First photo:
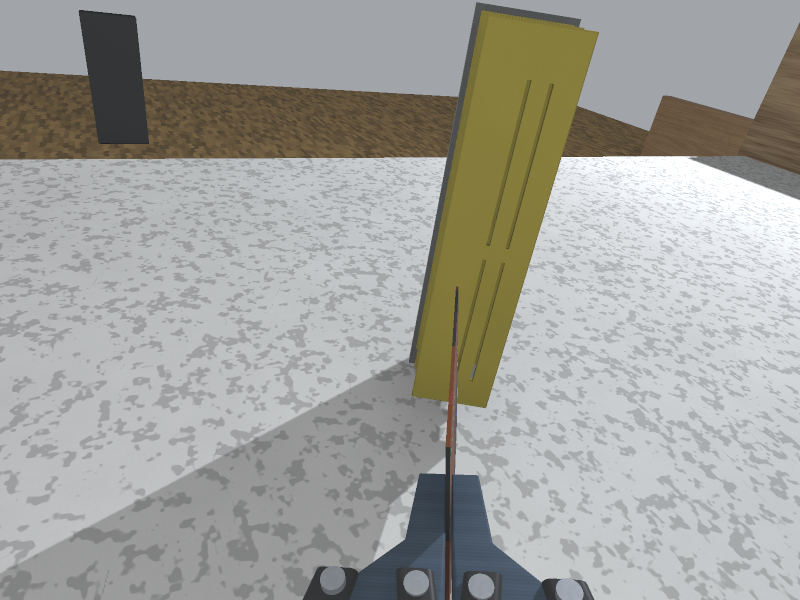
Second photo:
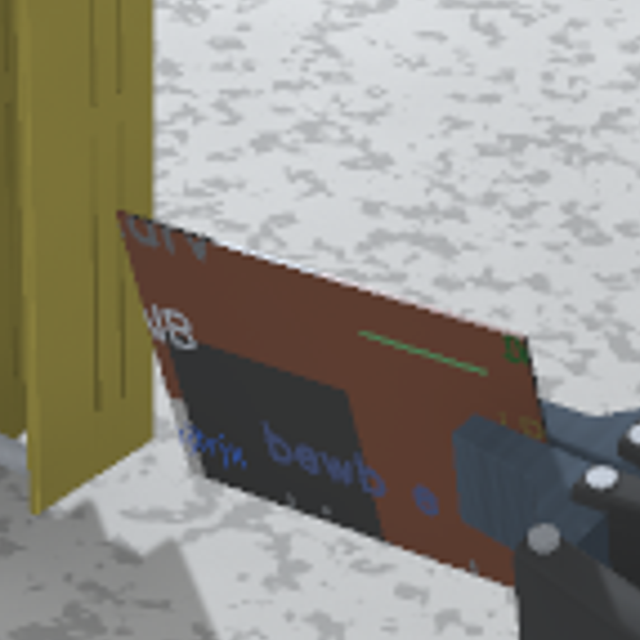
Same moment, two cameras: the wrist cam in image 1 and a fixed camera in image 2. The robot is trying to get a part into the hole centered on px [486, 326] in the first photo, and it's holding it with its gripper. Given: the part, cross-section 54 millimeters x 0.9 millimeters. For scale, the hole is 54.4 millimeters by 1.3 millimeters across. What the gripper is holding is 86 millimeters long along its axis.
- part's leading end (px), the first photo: (456, 357)
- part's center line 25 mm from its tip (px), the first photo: (454, 395)
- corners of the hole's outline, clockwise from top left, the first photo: (500, 264), (504, 265), (473, 379), (470, 378)
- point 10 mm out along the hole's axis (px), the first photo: (487, 341)
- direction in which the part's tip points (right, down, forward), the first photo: [0.12, -0.37, 0.92]
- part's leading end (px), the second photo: (154, 344)
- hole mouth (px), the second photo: (121, 263)
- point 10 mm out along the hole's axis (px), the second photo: (166, 282)
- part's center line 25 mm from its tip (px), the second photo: (264, 381)
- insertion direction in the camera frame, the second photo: [-0.79, -0.35, 0.50]
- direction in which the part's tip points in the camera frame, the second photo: [-0.75, -0.26, 0.61]
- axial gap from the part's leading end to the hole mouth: 16 mm
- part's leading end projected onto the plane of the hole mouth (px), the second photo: (80, 311)
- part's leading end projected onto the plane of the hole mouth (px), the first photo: (456, 331)
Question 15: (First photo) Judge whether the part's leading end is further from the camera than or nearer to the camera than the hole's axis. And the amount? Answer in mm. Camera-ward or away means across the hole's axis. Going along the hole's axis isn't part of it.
2 mm further
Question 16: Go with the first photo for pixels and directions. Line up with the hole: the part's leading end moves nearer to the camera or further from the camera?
nearer
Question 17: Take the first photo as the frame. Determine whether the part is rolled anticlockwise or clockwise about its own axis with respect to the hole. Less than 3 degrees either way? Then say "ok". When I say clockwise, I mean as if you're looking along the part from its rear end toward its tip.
anticlockwise
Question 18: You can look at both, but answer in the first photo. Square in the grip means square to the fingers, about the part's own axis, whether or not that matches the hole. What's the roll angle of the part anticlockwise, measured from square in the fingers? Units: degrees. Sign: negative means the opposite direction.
0
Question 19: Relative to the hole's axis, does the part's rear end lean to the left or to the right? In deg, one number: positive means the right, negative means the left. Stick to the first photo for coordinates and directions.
-1
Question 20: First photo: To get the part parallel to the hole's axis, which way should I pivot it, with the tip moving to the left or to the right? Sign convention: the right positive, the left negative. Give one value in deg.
-1
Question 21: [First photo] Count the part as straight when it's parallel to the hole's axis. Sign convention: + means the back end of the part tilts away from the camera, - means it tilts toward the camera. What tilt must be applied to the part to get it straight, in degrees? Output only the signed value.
+8
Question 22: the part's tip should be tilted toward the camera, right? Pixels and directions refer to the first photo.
yes
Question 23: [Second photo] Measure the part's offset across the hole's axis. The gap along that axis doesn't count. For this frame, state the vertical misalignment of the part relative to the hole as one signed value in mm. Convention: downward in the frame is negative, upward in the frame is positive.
-10 mm
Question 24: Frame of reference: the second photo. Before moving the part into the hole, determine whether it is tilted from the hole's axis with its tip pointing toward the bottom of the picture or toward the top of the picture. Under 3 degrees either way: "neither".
down
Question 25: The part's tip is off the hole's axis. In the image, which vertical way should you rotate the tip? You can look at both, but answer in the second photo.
Up
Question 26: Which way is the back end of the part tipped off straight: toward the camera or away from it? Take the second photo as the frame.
The back end is tipped toward the camera.
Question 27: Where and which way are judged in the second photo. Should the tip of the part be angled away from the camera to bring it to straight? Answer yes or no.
no
